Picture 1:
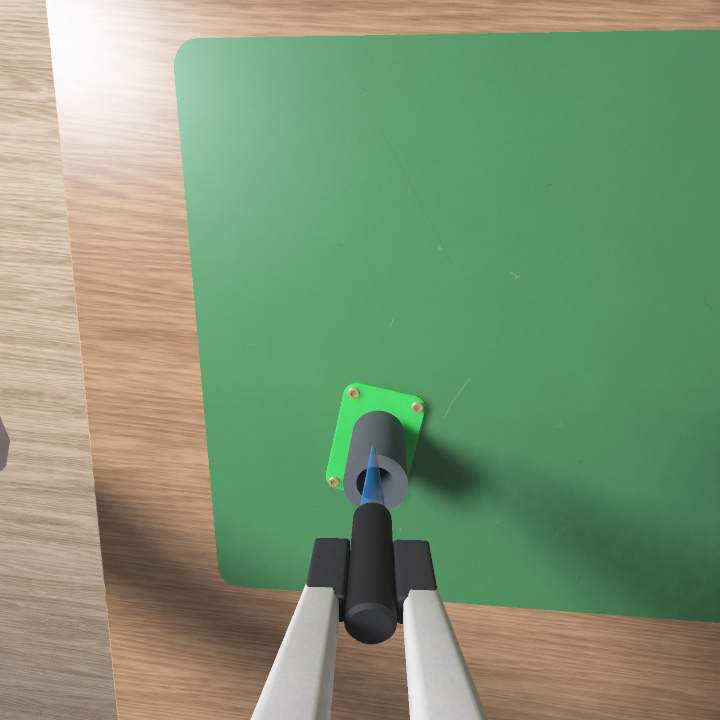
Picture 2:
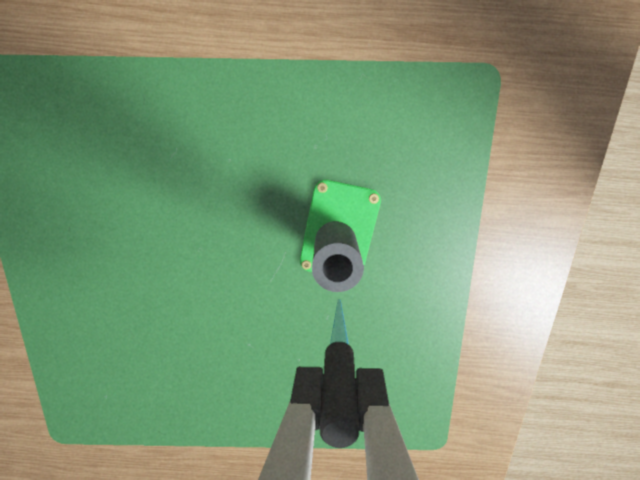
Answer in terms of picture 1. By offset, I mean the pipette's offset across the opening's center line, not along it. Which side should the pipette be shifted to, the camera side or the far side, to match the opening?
The far side, 18.9 mm.
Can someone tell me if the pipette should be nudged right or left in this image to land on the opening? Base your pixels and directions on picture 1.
It should be nudged right.
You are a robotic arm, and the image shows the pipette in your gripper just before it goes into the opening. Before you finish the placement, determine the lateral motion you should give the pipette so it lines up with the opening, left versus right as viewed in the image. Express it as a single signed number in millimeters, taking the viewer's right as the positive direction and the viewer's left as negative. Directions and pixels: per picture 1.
+1.9 mm
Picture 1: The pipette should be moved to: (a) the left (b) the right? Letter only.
b
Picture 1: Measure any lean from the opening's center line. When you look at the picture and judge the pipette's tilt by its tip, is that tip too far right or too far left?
The tip is too far left.
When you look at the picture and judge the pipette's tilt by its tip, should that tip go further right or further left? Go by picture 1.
The tip should go further right.
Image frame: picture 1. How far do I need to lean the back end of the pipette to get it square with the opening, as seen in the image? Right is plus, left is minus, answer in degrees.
-2°
